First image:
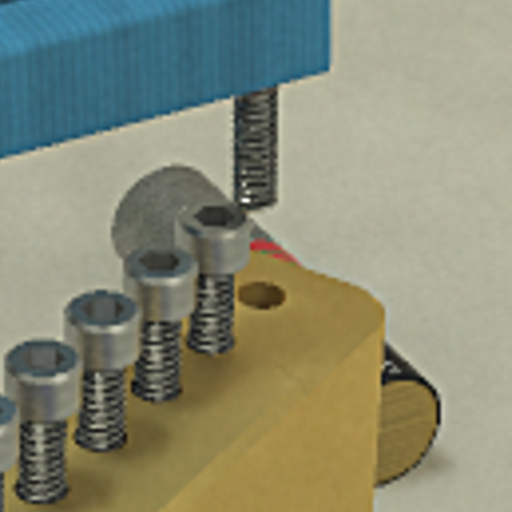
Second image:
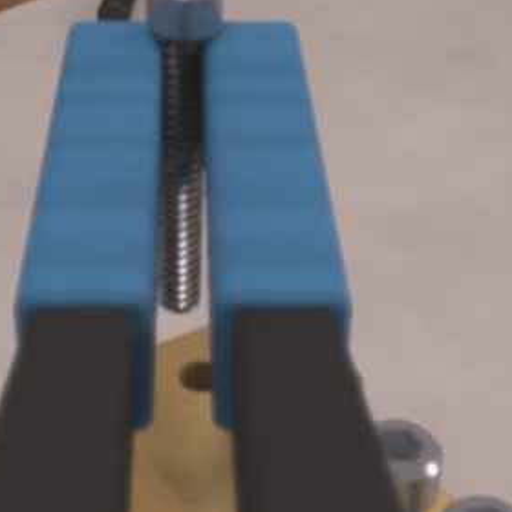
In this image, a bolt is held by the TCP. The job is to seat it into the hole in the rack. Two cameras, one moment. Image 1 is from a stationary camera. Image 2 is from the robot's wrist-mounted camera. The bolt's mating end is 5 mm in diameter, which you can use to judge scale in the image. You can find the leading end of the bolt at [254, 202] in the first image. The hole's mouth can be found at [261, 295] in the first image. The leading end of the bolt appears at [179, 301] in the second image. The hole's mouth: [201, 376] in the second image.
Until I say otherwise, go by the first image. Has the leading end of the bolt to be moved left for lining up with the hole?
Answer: no

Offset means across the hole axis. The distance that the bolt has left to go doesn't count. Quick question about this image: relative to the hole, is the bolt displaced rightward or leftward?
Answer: It's displaced leftward.

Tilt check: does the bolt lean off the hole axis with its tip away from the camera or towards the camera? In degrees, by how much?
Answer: away, 2°

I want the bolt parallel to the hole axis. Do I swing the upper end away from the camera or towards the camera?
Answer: away

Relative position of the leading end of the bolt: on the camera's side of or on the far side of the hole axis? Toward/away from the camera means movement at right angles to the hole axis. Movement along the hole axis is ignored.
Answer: far side

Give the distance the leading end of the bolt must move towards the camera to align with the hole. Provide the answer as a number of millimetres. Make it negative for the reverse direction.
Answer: 2.3
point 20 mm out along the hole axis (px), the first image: [268, 135]
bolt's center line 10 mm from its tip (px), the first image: [255, 123]
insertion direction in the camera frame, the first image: [0.00, 0.91, 0.41]
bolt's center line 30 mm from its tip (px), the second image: [183, 64]
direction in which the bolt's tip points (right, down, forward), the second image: [-0.02, 0.90, 0.44]
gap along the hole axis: 10.3 mm
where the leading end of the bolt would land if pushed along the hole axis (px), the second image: [179, 375]
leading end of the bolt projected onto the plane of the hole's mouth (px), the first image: [251, 283]

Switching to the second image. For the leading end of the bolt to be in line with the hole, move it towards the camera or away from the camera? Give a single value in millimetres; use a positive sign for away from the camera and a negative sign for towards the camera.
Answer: -0.2
